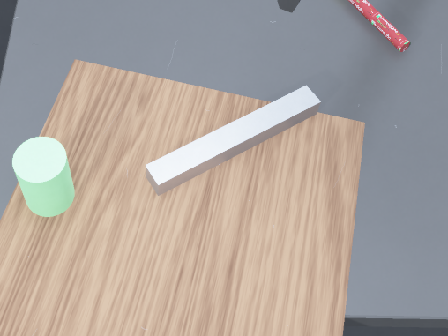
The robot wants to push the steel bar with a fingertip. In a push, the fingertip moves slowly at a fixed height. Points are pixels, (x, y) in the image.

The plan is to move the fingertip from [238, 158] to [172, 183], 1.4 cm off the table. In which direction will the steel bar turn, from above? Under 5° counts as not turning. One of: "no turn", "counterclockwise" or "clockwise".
no turn
